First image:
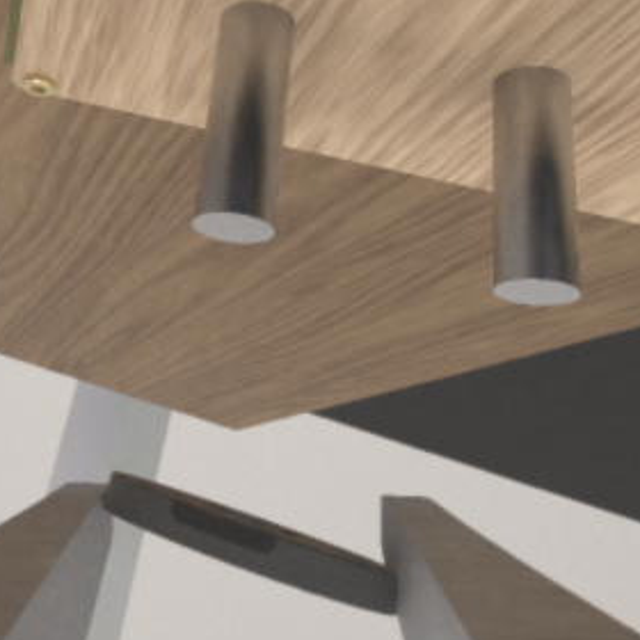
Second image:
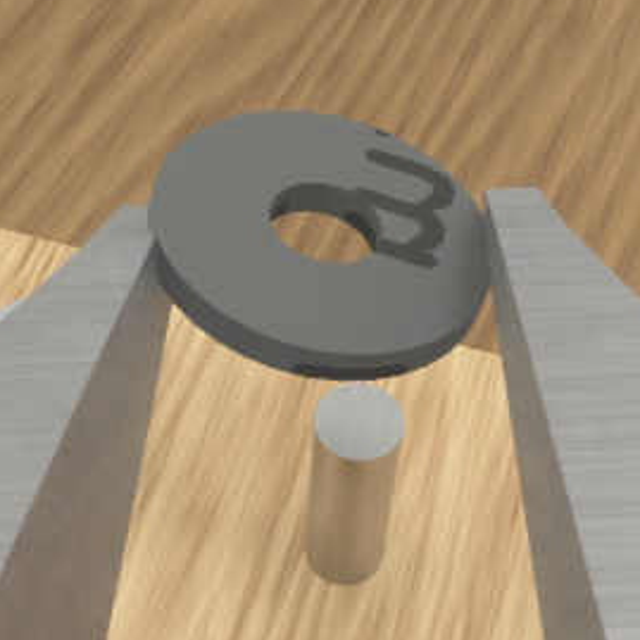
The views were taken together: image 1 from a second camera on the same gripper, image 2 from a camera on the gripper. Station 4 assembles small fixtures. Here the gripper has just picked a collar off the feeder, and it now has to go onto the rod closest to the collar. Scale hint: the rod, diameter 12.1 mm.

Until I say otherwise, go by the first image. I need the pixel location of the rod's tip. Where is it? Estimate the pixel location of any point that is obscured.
[233, 228]
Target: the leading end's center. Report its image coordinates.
[254, 520]
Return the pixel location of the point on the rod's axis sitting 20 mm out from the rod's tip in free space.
[217, 363]
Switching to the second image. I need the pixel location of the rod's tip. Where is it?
[359, 420]
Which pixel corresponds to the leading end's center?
[317, 250]
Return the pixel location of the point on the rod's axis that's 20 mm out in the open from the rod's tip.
[369, 331]
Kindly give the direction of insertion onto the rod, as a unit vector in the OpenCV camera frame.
[-0.06, 0.66, 0.75]
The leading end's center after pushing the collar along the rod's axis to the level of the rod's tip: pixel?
[305, 442]
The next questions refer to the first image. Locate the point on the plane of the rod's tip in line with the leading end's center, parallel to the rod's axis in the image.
[282, 225]
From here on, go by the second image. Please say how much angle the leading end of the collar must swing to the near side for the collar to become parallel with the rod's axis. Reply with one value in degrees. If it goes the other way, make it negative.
-7.9
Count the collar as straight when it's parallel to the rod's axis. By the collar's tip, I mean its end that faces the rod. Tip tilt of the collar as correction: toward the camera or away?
As correction, the tip should be tilted 7.9° away from the camera.
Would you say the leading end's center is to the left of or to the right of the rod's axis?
Left
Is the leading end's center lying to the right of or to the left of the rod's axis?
Left
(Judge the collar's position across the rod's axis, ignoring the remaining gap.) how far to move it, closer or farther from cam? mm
farther, 4.1 mm
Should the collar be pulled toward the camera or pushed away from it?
pushed
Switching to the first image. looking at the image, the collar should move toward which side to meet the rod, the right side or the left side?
the left side
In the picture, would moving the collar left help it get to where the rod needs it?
Yes
